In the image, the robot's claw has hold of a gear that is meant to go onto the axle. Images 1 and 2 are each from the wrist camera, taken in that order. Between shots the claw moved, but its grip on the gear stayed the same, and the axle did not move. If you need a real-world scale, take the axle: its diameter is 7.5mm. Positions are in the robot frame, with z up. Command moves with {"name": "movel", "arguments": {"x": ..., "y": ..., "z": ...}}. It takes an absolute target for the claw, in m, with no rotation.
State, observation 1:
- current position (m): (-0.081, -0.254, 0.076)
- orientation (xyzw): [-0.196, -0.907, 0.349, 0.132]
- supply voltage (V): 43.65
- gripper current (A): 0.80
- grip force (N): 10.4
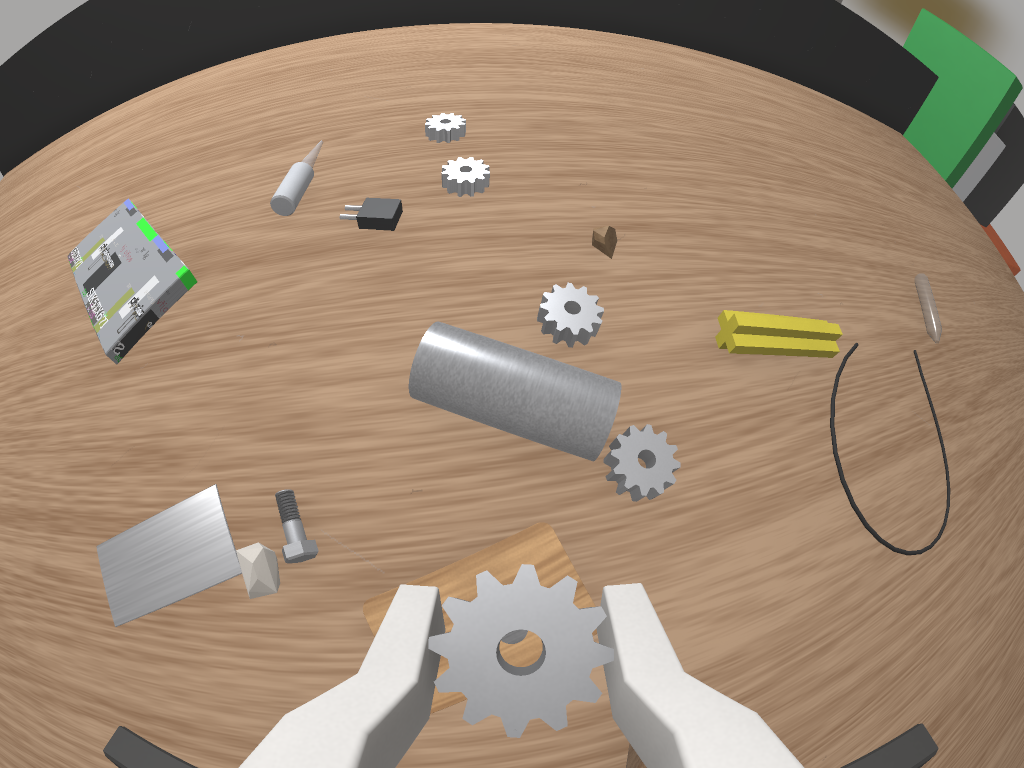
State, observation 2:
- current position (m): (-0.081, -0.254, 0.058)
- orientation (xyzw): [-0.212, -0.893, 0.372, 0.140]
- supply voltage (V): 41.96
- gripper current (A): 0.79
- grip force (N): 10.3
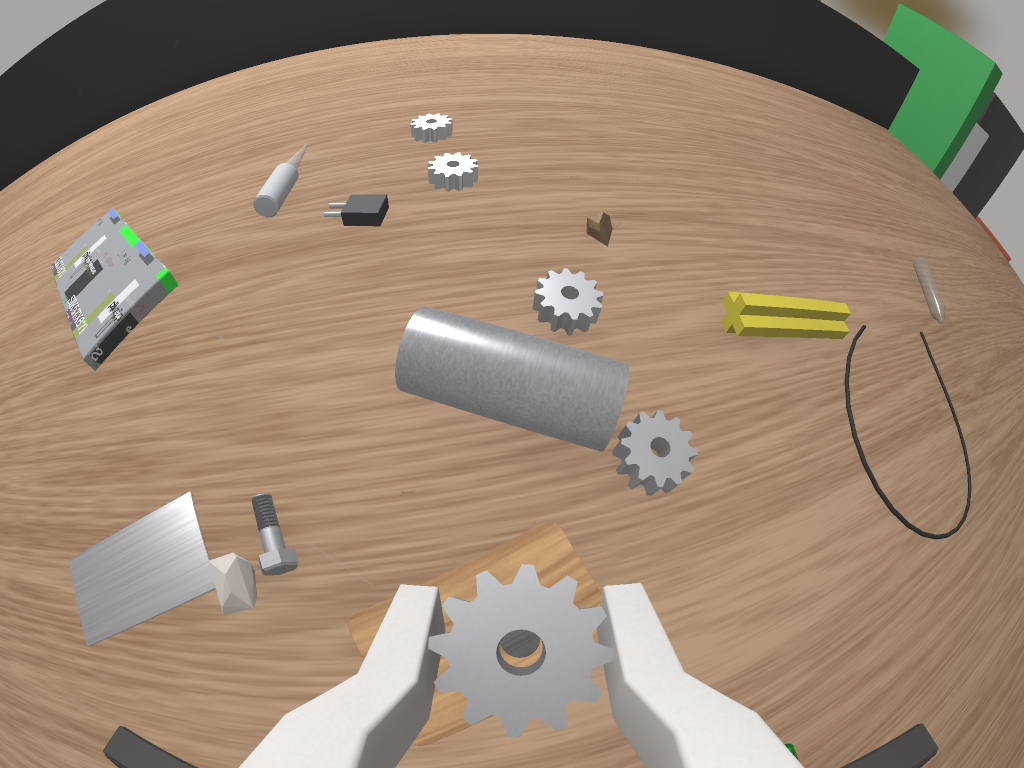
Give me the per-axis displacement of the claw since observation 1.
(0.000, 0.000, -0.018)
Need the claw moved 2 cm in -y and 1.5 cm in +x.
{"name": "movel", "arguments": {"x": -0.066, "y": -0.274, "z": 0.058}}
